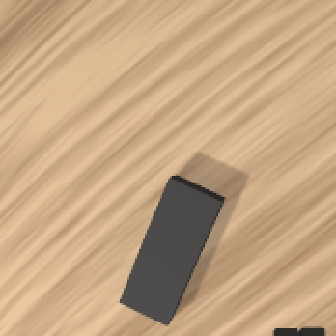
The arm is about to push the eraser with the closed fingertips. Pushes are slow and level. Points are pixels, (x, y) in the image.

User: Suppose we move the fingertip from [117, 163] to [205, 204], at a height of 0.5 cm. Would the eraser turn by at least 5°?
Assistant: Yes.
